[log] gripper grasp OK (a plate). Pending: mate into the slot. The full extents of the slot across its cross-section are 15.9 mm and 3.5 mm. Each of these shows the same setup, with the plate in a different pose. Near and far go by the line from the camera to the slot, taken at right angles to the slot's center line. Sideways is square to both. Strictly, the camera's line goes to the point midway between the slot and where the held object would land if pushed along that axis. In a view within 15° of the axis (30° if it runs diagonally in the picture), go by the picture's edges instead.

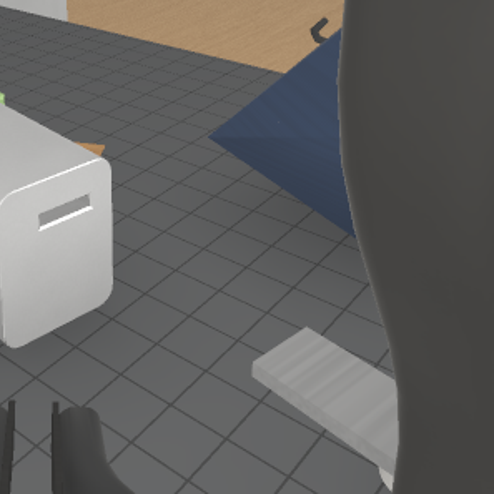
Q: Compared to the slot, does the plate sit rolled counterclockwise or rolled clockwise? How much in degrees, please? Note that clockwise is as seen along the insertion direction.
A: 0°
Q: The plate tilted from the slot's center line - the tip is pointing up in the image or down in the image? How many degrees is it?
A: 0°
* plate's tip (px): (279, 350)

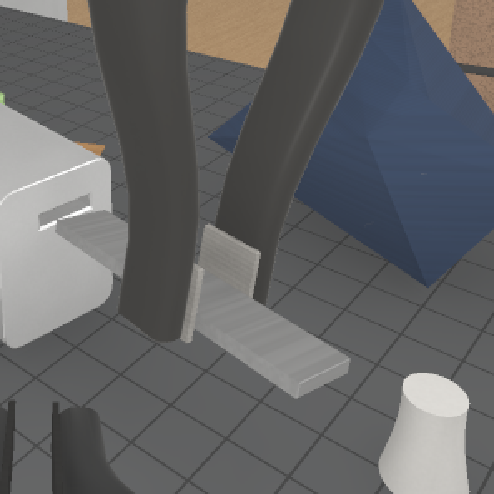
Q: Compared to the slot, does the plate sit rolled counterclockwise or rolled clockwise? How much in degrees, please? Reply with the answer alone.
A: clockwise, 11°
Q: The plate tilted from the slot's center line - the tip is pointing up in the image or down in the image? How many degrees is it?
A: 0°
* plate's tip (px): (80, 220)

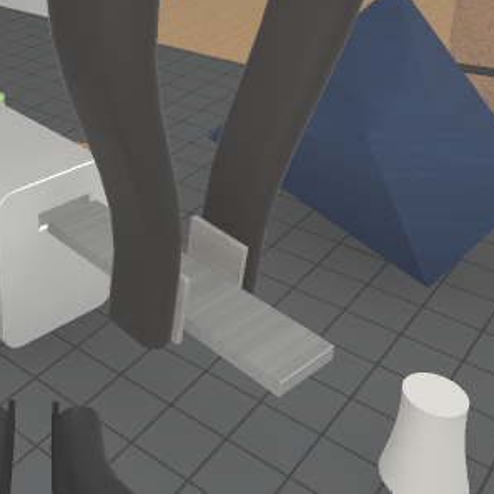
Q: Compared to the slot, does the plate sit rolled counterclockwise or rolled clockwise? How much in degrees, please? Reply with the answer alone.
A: 0°
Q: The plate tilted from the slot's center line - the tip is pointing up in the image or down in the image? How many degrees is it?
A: 0°
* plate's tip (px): (71, 215)

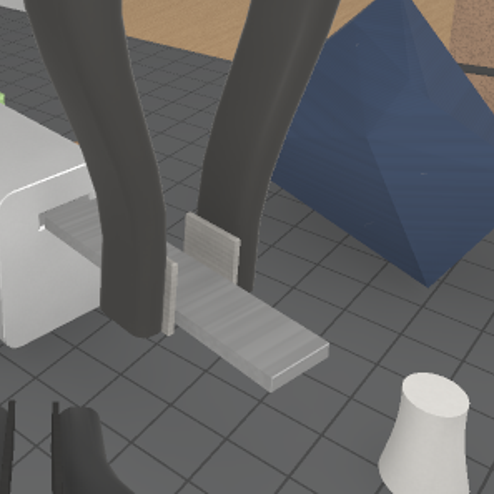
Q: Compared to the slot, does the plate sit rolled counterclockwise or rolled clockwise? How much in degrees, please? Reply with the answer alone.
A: clockwise, 1°
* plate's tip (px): (70, 212)

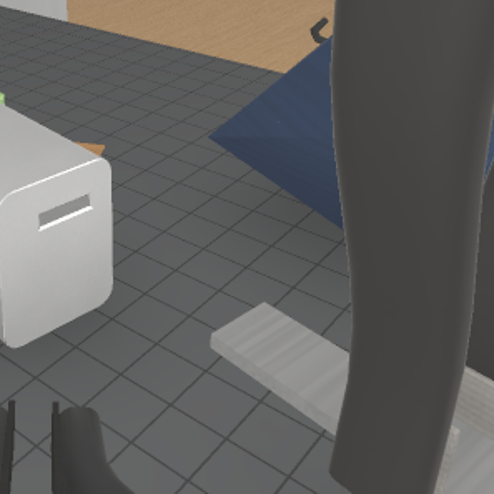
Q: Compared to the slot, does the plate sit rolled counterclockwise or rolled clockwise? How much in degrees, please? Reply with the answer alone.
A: 0°
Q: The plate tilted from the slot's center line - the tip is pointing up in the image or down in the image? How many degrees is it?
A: 0°
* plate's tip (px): (237, 323)

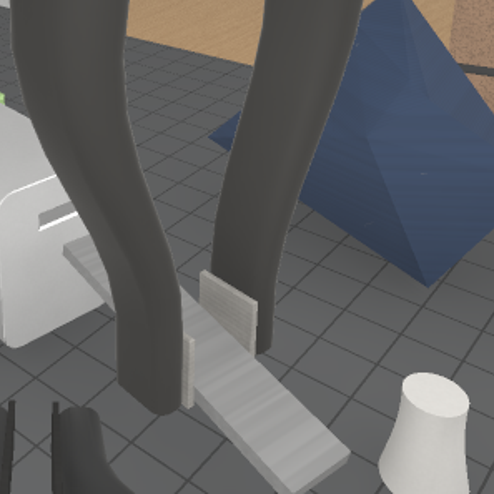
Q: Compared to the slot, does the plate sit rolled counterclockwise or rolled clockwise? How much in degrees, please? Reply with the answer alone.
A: clockwise, 1°
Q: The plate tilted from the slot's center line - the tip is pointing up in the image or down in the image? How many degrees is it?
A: up, 10°
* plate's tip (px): (89, 238)

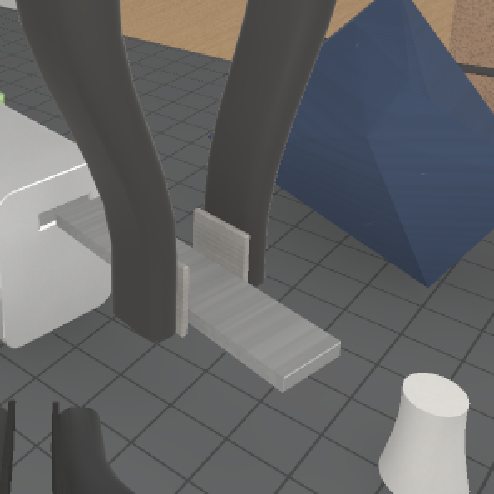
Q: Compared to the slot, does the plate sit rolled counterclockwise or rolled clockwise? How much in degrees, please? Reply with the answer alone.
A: 0°
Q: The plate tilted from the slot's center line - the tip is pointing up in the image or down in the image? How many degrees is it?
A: up, 1°
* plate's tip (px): (81, 208)

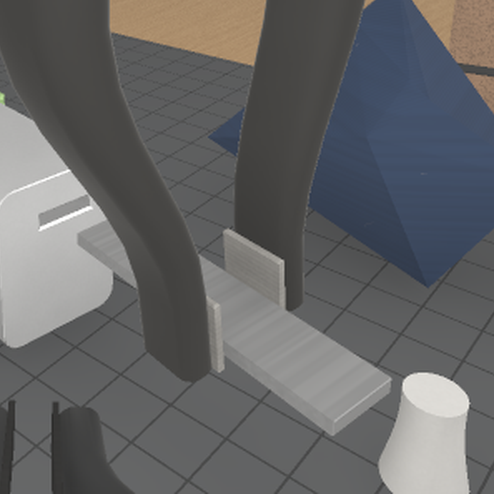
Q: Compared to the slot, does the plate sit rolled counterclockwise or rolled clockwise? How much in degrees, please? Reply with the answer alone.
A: counterclockwise, 2°
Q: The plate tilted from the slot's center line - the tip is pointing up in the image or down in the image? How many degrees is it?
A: up, 2°
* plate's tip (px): (103, 226)
